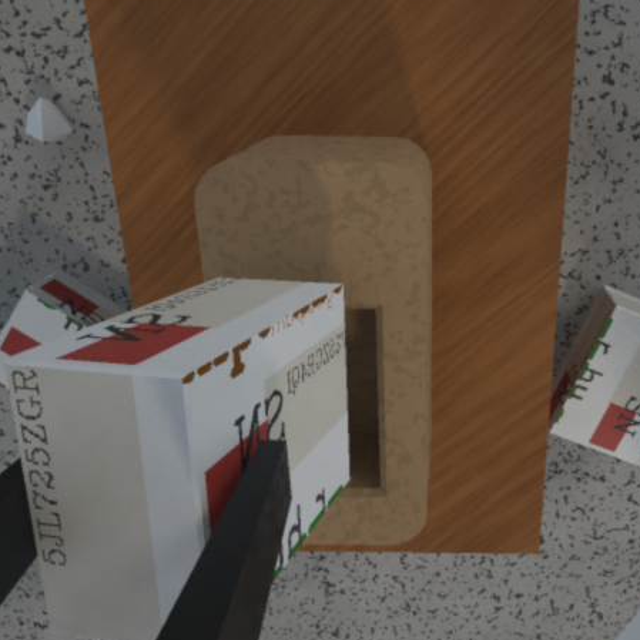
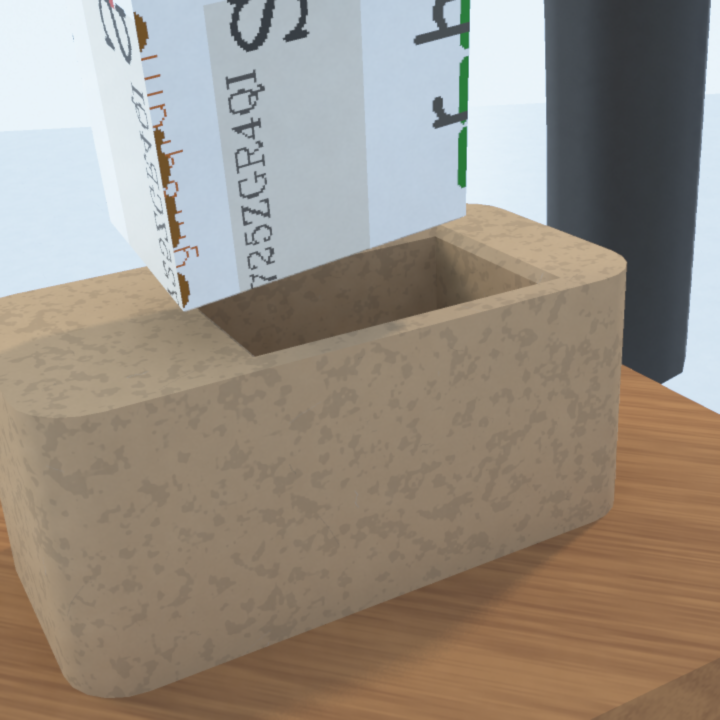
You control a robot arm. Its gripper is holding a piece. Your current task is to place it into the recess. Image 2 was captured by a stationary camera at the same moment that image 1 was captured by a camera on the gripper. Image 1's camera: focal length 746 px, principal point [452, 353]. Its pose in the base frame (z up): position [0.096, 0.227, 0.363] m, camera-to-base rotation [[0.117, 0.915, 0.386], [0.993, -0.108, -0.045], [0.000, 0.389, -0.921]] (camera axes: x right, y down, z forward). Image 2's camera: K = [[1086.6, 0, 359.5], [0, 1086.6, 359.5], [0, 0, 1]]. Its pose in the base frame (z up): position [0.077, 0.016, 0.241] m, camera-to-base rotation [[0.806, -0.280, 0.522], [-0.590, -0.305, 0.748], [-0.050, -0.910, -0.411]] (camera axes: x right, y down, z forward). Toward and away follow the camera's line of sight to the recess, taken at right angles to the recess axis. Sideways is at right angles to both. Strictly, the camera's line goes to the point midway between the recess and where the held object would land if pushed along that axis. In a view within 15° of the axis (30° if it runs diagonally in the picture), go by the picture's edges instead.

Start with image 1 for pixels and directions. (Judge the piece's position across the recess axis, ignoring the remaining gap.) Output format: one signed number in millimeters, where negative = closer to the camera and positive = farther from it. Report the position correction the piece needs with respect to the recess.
12.7

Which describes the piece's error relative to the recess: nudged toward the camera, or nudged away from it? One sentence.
It's nudged toward the camera.

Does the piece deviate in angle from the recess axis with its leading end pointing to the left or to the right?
Right

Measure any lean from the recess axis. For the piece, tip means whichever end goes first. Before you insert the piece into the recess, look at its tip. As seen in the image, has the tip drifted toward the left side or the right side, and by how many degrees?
The right side, 13.1 degrees

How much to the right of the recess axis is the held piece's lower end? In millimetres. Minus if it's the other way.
-8.7

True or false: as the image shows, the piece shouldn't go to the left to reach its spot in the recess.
True

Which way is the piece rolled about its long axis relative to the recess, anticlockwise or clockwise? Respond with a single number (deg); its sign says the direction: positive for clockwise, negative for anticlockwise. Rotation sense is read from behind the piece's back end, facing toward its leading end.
-0.8

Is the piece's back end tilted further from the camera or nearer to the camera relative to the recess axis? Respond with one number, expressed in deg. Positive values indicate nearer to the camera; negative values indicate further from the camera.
0.5

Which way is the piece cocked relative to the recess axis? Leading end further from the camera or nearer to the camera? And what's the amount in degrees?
0.5 degrees further
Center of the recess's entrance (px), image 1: [310, 405]
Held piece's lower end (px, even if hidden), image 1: [286, 380]
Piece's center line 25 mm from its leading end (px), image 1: [242, 414]
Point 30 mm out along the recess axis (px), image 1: [290, 459]
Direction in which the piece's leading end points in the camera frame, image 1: [0.20, -0.28, 0.94]
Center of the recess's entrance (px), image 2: [359, 280]
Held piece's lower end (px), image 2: [287, 221]
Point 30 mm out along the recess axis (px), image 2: [350, 122]
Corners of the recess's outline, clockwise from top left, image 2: [178, 284], [435, 227], [545, 277], [259, 350]
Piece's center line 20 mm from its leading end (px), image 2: [277, 116]
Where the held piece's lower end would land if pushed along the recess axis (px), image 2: [293, 302]
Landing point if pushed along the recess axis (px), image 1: [297, 357]
